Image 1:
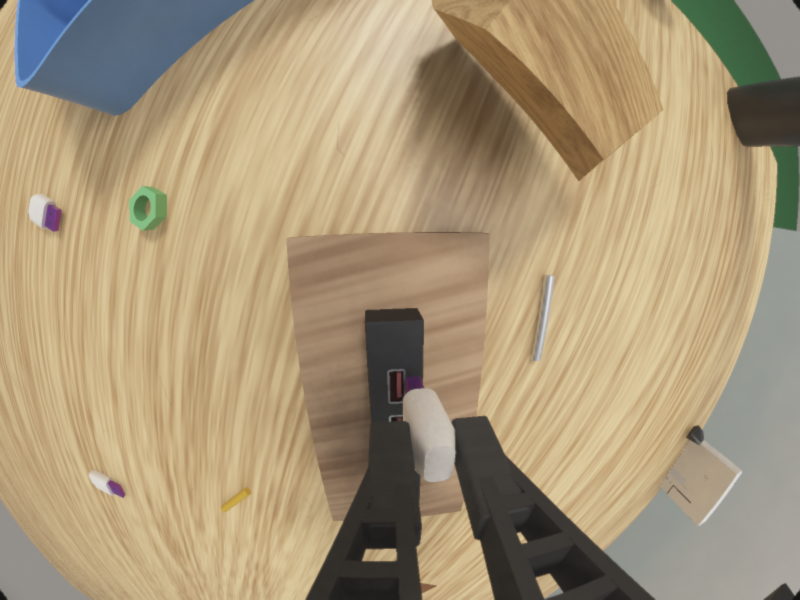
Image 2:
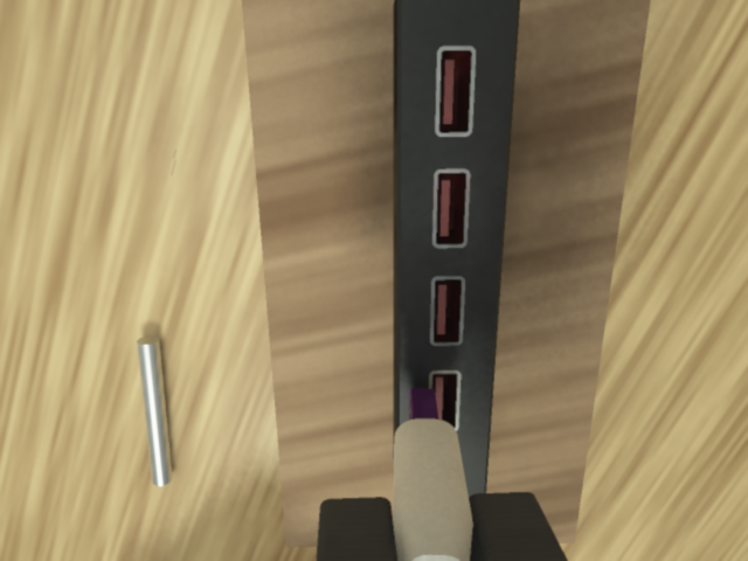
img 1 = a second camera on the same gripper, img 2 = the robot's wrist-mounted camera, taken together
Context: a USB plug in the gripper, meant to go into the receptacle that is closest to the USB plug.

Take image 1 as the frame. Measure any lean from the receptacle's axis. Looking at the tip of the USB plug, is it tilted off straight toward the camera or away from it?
Away
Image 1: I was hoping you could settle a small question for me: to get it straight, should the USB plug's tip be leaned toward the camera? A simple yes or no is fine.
Yes
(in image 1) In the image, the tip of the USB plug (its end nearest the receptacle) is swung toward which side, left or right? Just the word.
left
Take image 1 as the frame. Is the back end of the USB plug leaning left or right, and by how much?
Right, 3°
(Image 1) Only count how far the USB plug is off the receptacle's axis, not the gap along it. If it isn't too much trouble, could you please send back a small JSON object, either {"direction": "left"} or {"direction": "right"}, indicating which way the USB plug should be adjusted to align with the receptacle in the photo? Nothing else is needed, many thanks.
{"direction": "left"}
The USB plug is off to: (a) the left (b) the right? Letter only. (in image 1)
b
